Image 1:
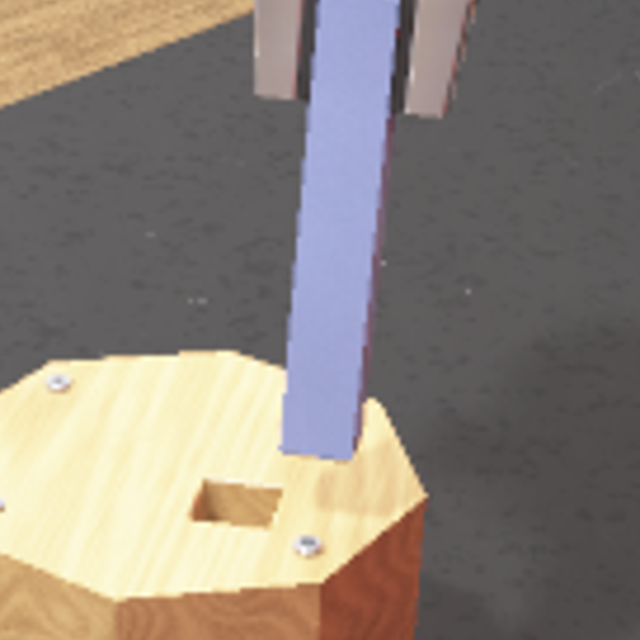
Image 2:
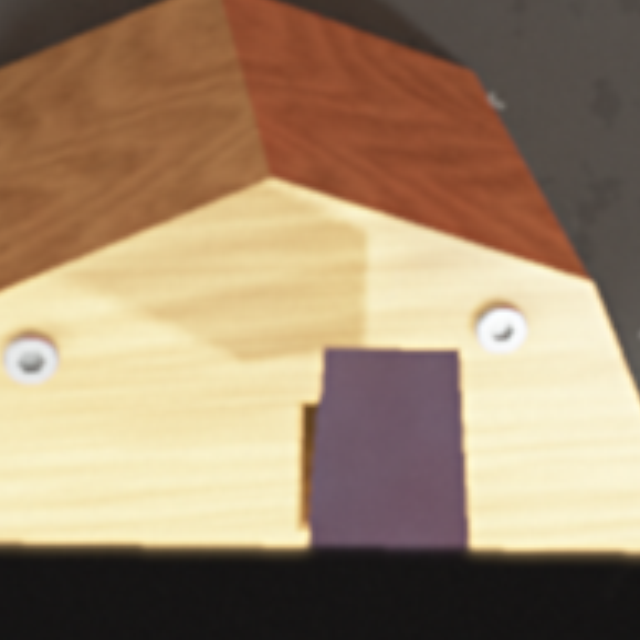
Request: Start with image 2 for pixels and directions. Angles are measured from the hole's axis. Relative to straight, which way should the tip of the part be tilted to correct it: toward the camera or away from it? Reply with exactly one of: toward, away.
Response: toward
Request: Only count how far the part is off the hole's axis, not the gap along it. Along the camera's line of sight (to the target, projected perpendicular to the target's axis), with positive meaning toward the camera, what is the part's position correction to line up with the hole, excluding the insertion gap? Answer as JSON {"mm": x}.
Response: {"mm": -11.7}
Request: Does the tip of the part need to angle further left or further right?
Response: Further left
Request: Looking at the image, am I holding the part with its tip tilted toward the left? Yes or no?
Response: No
